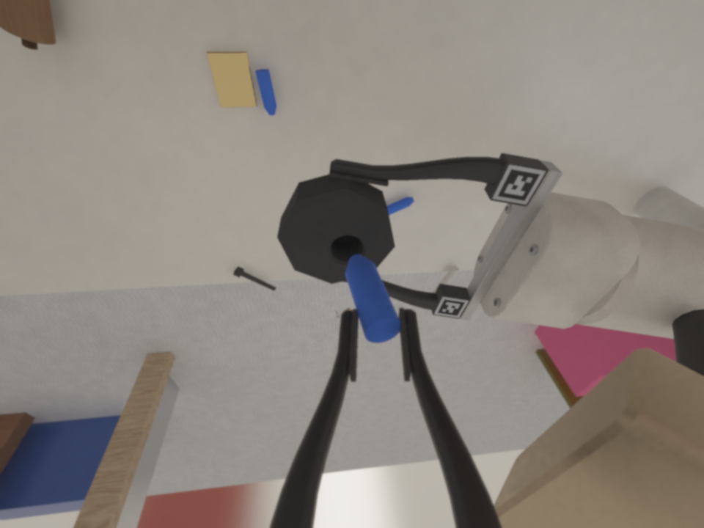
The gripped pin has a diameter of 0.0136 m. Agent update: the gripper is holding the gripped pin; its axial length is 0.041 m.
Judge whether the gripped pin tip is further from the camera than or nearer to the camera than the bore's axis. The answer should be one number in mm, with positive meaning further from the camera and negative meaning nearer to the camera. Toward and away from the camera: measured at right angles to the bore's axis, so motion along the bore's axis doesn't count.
-0.1
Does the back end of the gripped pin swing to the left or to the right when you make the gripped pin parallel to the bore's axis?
Left
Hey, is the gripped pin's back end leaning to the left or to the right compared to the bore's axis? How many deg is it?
9 degrees right
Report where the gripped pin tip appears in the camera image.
(356, 260)
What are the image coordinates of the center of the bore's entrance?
(347, 250)
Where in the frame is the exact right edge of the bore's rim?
(364, 248)
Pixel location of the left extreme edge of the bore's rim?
(330, 251)
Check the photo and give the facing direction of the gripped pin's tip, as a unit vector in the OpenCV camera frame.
[-0.23, -0.64, 0.73]
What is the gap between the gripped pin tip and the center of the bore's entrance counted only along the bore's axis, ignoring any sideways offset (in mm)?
7.8
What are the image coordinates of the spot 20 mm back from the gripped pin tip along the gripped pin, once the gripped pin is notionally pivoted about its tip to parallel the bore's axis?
(360, 292)
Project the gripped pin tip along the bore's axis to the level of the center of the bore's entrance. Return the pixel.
(355, 249)
